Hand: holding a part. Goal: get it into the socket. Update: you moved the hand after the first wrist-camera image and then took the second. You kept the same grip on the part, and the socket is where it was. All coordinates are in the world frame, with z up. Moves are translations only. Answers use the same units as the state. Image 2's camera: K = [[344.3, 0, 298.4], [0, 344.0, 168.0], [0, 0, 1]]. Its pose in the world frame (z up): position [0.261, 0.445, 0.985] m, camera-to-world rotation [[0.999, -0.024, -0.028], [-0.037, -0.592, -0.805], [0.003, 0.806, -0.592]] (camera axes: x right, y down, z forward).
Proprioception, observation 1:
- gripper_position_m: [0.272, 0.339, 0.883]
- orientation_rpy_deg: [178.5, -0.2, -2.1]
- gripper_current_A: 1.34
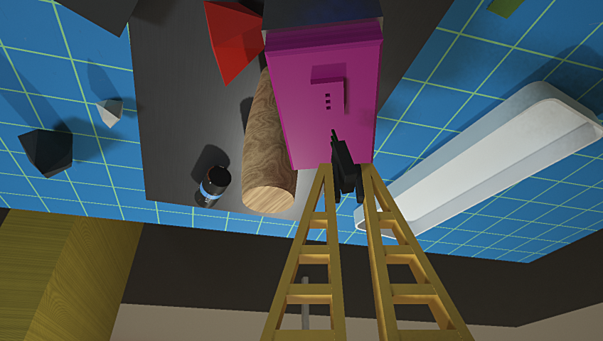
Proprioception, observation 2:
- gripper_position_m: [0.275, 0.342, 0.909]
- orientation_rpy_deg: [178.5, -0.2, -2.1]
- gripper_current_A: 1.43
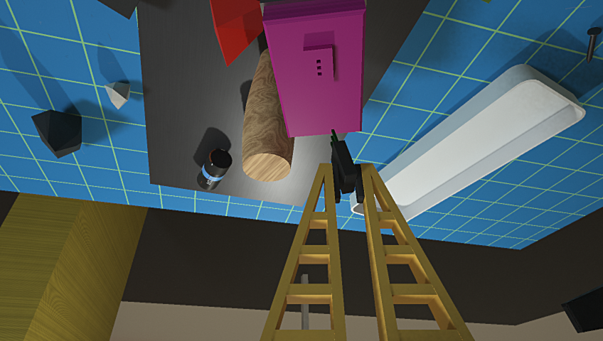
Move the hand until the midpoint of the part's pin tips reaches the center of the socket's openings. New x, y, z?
[0.271, 0.345, 0.870]
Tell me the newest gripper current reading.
1.43 A
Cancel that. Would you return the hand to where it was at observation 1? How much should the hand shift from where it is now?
[-0.003, -0.003, -0.026]
